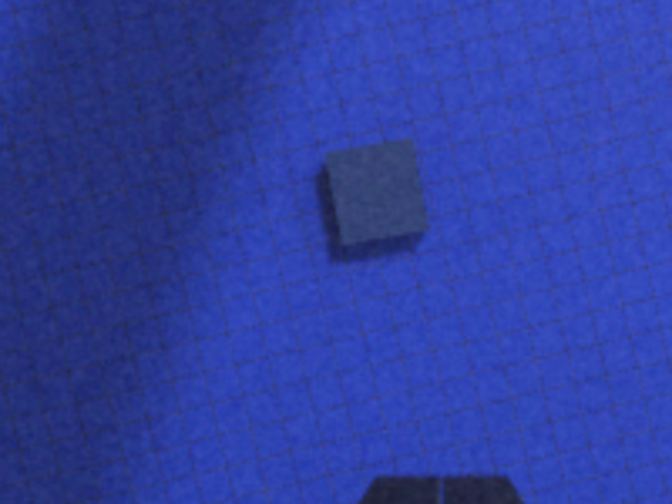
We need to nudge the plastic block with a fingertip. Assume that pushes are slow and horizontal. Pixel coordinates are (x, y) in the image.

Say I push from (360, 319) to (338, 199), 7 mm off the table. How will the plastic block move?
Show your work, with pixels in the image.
In the image, it goes mostly up.
The center of mass is at (378, 191).
The push's line passes left of the center of mass.
Pushing up, left of the center of mass, turns it clockwise.
Answer: It slides, and turns clockwise by about 35° (seen from above).
